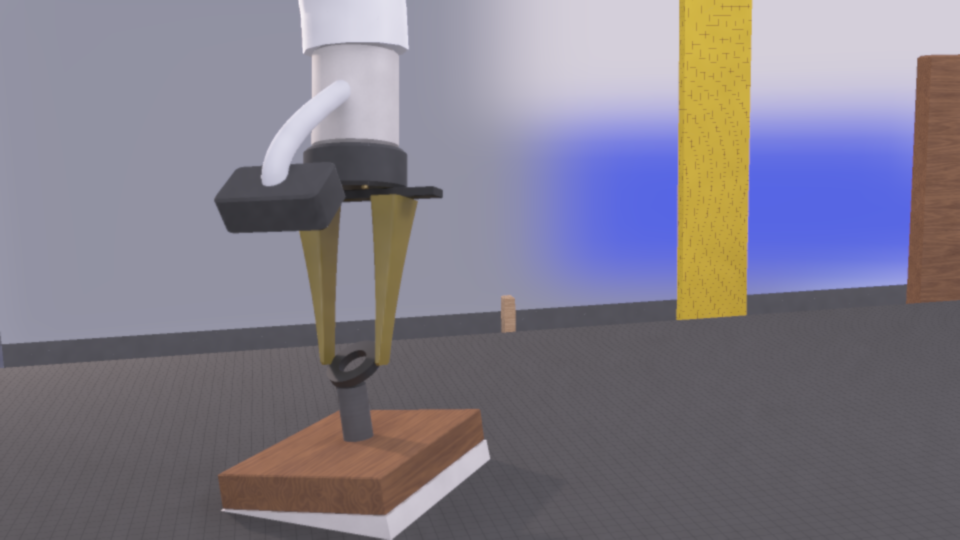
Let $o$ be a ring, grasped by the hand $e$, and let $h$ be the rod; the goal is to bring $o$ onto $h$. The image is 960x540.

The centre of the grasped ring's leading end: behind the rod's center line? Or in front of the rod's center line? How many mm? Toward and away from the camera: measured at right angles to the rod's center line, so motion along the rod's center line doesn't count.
Can't tell exactly from this view: probably between 2 mm in front and 11 mm behind. I'd look again from closer, or from another side.

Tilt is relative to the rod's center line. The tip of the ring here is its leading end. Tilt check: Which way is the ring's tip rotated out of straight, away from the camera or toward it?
The tip is rotated 22.8° away from the camera.

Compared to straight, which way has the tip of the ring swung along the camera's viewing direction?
Away from the camera

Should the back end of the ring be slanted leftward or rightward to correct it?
It should be slanted rightward.

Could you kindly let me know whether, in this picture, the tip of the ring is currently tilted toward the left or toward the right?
The tip is tilted toward the right.

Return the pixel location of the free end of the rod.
(351, 385)

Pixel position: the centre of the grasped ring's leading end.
(356, 367)

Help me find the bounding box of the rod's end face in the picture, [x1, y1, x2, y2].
[336, 381, 365, 389]

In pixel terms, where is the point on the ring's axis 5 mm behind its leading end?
(353, 361)

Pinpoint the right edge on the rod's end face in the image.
(366, 382)

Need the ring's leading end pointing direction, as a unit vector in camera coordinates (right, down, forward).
[0.41, 0.76, 0.50]

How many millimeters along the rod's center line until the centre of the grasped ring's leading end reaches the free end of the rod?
10 mm

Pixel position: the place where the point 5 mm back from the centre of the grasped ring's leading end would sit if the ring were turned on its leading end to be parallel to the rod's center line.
(355, 360)

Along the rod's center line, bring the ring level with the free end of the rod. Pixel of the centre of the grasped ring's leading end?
(359, 381)
